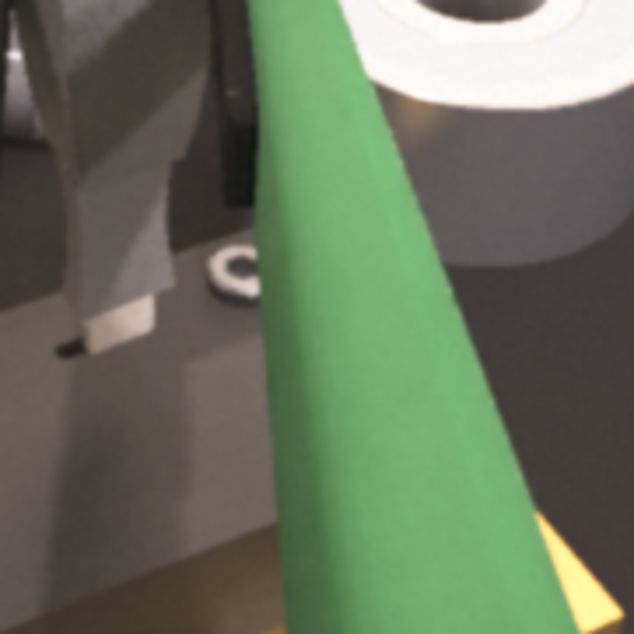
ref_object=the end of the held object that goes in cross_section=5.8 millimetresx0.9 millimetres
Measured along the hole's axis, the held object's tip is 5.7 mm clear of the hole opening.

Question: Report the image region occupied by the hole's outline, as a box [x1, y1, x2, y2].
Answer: [54, 325, 128, 359]
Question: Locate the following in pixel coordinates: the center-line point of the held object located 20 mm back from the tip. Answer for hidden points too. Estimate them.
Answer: [115, 154]
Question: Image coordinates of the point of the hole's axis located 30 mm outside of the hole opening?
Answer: [100, 47]
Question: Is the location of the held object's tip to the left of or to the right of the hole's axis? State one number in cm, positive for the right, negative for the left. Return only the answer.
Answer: +0.22
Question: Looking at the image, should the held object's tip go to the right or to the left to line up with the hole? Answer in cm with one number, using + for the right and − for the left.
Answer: -0.22
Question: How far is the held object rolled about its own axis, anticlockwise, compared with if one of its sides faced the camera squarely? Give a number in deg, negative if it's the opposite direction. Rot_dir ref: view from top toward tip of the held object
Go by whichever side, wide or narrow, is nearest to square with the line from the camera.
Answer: +25
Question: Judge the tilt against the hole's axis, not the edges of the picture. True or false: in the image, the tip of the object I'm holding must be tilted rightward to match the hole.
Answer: False
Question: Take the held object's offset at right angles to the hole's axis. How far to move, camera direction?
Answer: 5.1 mm away from the camera.
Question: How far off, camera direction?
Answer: 5.1 mm too close to the camera.
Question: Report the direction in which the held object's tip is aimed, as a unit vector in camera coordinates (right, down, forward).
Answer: [0.03, 0.80, 0.60]
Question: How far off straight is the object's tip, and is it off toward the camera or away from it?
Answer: 5°, away from the camera
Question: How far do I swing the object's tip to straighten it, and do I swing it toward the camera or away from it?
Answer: 5°, toward the camera
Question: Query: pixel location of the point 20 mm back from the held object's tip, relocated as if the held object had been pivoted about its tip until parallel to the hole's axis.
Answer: [127, 138]
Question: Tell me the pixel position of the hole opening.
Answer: [91, 342]
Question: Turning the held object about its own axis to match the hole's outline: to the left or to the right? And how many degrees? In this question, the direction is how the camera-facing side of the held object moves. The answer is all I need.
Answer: 0°
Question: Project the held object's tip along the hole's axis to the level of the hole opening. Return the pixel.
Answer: [118, 389]
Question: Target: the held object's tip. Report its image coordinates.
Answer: [120, 337]
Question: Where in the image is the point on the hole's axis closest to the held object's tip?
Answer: [93, 290]
